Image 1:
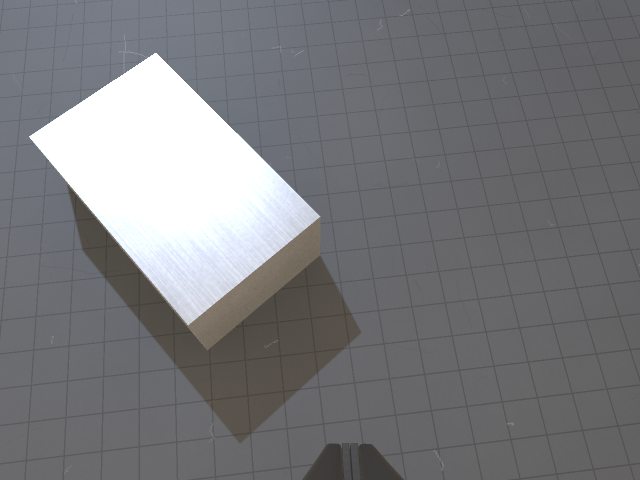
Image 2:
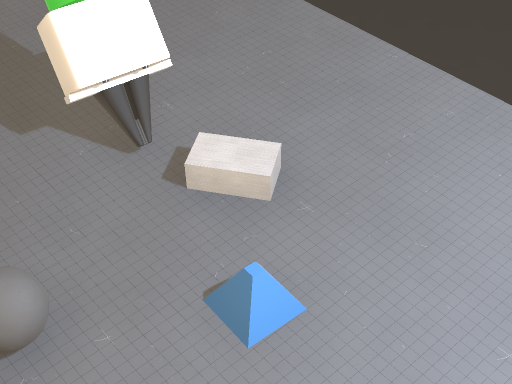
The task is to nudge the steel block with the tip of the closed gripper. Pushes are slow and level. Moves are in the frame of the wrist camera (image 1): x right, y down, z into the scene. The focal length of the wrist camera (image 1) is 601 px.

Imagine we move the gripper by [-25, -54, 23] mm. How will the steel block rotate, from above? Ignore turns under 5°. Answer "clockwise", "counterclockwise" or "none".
counterclockwise

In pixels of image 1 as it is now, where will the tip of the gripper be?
[252, 226]

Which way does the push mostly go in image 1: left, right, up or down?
up

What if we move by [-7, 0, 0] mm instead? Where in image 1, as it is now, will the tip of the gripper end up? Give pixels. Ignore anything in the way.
[319, 460]

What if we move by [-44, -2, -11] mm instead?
[140, 468]

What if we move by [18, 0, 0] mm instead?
[429, 460]
